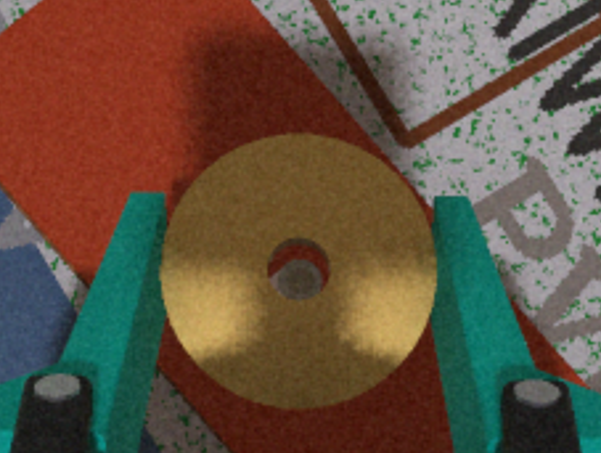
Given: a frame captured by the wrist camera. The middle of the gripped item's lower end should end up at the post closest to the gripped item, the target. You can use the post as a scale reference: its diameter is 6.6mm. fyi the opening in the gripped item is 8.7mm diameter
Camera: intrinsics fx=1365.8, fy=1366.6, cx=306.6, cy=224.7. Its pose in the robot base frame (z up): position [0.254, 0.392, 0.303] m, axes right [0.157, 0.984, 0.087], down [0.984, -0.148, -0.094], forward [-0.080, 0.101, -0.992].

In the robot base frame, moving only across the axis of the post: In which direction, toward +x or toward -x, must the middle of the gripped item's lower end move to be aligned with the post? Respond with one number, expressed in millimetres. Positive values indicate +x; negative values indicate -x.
0.6
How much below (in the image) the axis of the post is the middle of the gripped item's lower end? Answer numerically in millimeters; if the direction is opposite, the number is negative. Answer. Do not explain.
-0.4
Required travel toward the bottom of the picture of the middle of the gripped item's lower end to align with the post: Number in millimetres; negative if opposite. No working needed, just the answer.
0.4
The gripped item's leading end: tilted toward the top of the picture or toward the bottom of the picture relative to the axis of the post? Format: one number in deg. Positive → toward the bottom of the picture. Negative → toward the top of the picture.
4.0
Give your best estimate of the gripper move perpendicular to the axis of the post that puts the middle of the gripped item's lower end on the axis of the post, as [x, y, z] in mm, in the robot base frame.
[0.6, 0.9, 0.0]
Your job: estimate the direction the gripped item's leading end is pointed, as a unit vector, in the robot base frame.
[0.08, 0.07, -0.99]
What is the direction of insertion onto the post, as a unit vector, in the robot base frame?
[0.00, 0.00, -1.00]
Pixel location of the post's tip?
(300, 280)
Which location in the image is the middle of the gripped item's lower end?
(298, 274)
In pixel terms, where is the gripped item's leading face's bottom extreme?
(298, 409)
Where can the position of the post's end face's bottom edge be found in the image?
(300, 294)
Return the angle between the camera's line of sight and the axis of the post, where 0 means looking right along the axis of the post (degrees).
5.7°
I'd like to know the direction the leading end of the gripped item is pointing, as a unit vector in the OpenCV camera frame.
[-0.01, 0.16, 0.99]
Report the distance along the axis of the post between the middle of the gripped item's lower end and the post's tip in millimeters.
Can't tell exactly when looking along the axis: roughly 1 to 22 mm. A side view would settle it.
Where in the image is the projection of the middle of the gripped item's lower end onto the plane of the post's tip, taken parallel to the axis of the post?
(294, 278)
